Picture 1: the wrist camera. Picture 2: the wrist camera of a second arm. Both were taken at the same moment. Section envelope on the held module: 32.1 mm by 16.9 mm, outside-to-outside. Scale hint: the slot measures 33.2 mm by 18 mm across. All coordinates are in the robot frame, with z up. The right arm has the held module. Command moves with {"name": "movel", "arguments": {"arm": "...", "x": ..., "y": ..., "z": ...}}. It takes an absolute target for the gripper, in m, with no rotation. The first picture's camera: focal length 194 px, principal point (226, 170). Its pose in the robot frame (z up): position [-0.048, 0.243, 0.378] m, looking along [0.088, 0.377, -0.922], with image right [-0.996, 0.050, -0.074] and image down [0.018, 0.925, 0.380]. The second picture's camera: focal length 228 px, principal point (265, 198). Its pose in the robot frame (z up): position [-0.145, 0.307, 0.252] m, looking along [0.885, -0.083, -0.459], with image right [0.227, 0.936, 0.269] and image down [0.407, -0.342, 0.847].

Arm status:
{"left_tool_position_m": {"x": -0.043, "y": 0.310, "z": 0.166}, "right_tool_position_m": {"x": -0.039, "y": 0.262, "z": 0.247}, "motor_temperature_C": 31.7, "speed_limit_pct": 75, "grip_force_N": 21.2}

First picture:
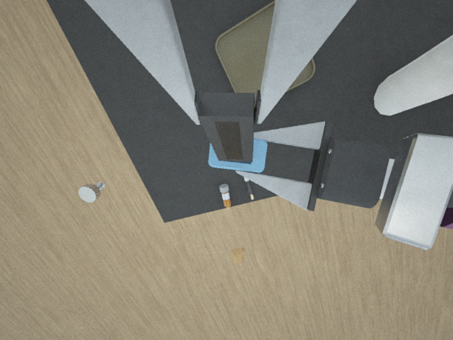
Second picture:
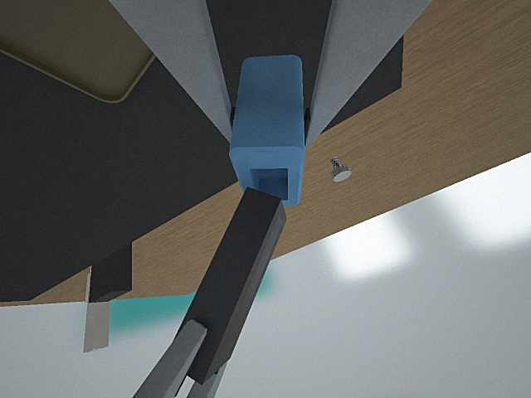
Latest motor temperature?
31.7 C
